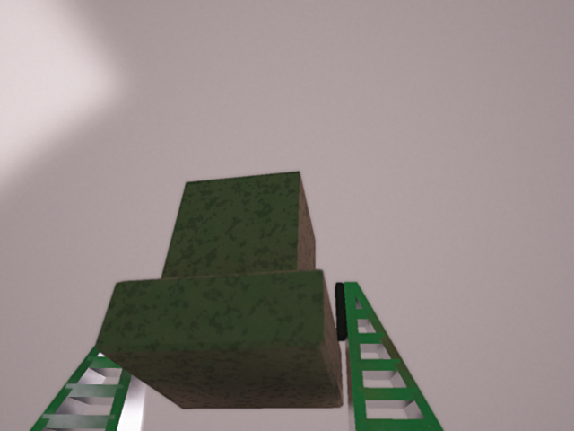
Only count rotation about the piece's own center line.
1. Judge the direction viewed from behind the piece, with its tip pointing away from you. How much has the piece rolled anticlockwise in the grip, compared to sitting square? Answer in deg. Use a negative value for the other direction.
9
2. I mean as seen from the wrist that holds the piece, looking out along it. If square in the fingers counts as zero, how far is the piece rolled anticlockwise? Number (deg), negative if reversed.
9
